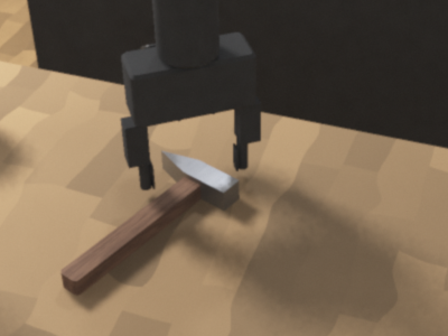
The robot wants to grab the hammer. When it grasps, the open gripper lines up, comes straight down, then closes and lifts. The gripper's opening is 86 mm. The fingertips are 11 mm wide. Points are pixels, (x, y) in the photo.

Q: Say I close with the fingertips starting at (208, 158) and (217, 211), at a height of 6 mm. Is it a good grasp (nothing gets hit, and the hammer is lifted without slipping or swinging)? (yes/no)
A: yes
